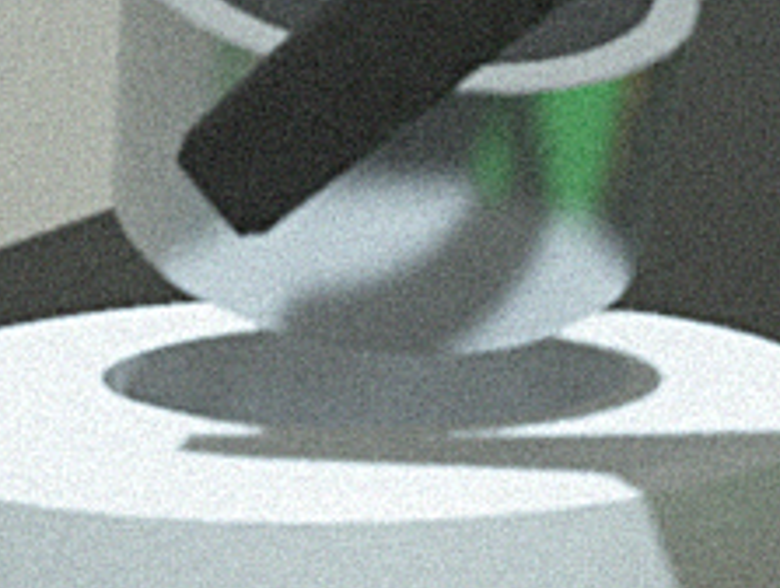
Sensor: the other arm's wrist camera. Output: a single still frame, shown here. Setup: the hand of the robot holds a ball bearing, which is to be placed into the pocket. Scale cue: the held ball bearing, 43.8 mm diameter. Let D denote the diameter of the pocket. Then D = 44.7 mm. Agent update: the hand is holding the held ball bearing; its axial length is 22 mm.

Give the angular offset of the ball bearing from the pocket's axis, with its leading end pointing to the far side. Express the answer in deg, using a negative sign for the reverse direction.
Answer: +27
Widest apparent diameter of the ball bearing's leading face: 536 px
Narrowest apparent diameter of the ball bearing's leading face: 283 px
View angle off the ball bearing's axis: 58°
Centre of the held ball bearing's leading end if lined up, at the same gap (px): (367, 186)
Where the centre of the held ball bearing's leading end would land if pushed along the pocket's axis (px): (382, 377)
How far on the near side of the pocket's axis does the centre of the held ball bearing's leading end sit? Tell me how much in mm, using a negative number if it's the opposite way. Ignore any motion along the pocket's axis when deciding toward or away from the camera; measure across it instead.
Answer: +4.1
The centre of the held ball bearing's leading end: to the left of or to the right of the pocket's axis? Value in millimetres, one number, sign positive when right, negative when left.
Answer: +1.2
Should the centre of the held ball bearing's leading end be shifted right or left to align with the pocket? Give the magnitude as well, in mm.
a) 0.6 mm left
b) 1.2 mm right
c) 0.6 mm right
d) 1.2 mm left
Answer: d
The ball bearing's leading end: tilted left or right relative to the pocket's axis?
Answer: Left
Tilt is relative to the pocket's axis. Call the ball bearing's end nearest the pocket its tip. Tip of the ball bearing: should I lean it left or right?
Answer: Right.
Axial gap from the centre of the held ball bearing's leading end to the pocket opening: 15.4 mm
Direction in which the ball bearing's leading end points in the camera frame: [-0.14, 0.86, 0.49]
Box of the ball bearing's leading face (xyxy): [111, 64, 645, 354]
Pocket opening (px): (368, 367)
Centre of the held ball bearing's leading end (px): (382, 190)
